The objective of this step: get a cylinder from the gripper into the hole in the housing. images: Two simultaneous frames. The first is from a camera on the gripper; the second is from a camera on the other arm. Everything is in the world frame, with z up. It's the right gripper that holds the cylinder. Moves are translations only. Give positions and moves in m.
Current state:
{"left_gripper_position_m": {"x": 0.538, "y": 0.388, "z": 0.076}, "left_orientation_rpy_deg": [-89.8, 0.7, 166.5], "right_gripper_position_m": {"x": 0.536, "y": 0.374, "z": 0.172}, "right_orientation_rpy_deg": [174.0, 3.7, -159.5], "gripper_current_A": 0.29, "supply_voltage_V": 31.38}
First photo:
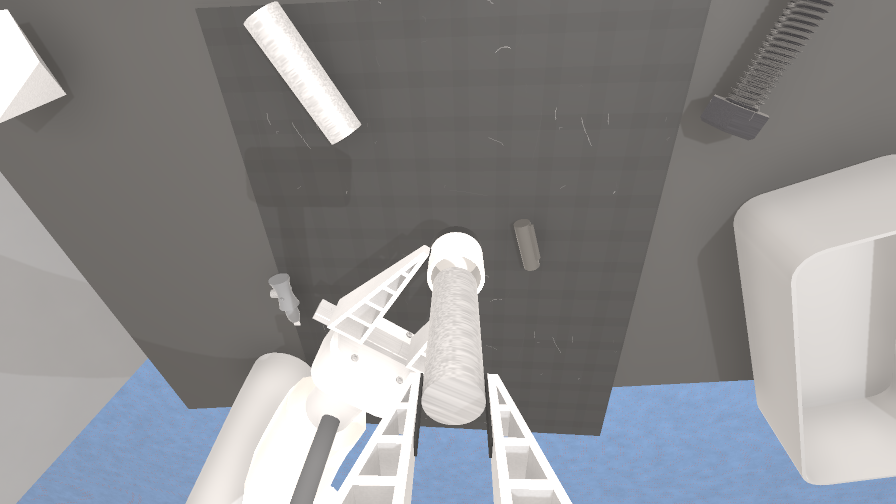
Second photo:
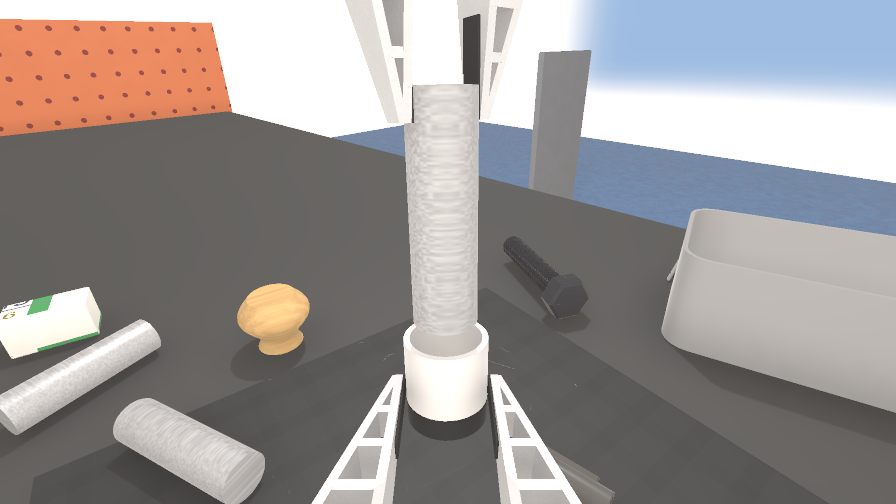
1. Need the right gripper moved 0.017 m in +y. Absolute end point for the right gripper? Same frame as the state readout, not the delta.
{"x": 0.536, "y": 0.391, "z": 0.172}
